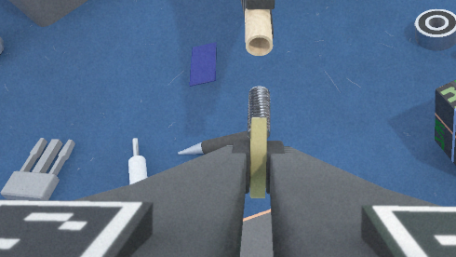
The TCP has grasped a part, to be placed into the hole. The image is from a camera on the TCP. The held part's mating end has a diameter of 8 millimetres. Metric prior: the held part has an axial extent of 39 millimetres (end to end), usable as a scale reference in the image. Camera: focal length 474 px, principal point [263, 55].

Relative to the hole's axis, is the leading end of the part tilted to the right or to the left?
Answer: Right
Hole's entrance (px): [259, 45]
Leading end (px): [259, 93]
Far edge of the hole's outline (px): [259, 53]
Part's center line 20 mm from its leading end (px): [258, 136]
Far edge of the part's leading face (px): [259, 100]
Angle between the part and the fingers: 41 degrees
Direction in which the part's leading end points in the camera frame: [0.01, -0.68, 0.74]
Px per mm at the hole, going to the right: 2.5
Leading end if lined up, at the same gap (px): [261, 90]
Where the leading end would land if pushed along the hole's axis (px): [257, 48]
